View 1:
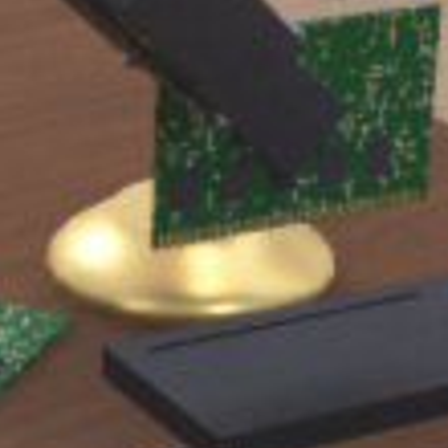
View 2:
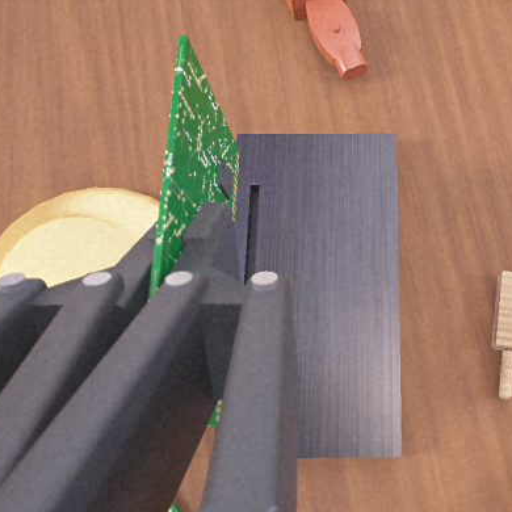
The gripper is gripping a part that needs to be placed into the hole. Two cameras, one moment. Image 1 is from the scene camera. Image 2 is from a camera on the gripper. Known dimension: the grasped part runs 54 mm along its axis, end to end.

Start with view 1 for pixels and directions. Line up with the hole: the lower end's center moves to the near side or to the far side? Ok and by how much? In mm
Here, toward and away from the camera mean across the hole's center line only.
0 mm
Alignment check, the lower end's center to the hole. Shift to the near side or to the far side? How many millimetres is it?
0 mm
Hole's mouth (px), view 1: (287, 319)
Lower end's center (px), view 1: (292, 224)
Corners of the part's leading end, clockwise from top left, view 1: (156, 247), (416, 200), (419, 202), (159, 249)
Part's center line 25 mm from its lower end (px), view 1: (298, 131)
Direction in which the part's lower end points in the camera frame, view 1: [-0.08, 0.92, 0.38]
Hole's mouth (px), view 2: (247, 299)
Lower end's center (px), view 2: (227, 278)
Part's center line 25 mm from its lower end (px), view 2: (203, 251)
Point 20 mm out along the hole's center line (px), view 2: (233, 284)
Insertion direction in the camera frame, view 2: [-0.01, 0.30, 0.95]
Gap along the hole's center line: 26 mm
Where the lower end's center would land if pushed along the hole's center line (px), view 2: (247, 299)
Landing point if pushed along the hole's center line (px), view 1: (287, 319)
